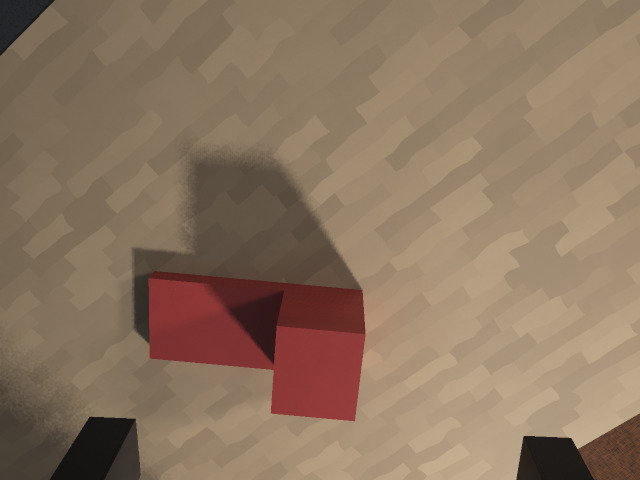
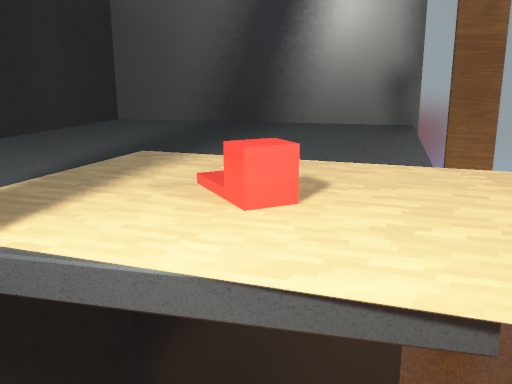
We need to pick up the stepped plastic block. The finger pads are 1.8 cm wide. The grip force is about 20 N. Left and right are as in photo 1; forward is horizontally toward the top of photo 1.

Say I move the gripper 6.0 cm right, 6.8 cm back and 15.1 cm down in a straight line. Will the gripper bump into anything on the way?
Yes
